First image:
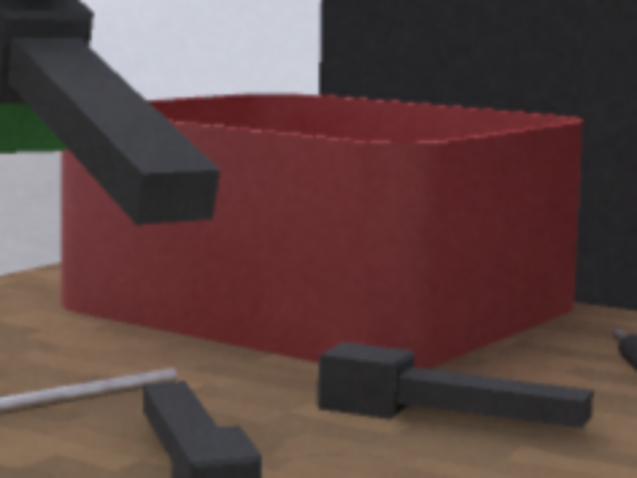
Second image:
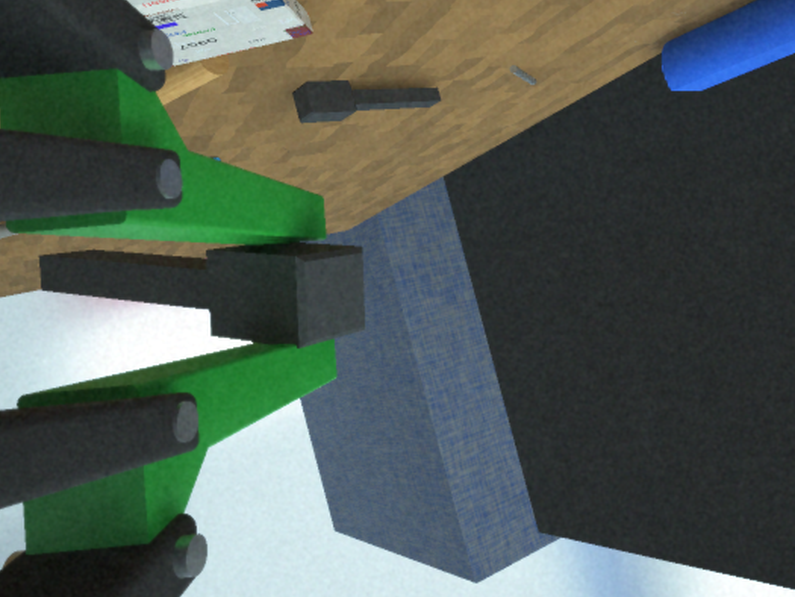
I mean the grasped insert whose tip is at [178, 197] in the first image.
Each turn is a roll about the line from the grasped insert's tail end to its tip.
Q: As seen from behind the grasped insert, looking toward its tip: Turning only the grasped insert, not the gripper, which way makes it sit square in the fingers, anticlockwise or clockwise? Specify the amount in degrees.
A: 5° clockwise

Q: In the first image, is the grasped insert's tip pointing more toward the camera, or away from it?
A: toward
